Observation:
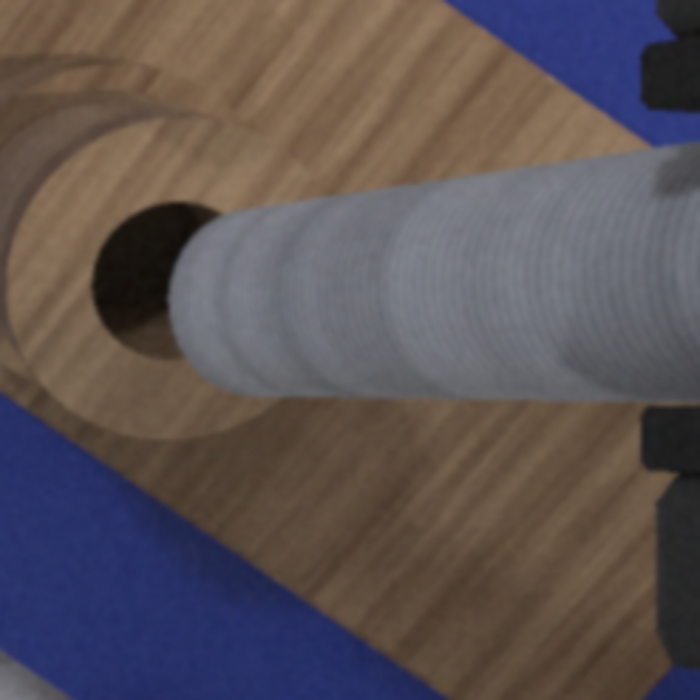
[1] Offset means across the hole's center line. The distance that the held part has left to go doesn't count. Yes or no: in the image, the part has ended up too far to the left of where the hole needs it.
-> Yes

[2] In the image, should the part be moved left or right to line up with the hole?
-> Right

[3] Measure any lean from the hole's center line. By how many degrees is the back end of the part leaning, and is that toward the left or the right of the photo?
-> 16°, toward the right.

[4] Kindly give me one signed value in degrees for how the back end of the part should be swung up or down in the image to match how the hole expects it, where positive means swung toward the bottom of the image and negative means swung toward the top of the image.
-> +12°

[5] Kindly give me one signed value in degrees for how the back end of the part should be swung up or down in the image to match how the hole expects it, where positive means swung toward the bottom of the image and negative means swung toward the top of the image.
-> +12°

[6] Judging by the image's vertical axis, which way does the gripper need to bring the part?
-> Down
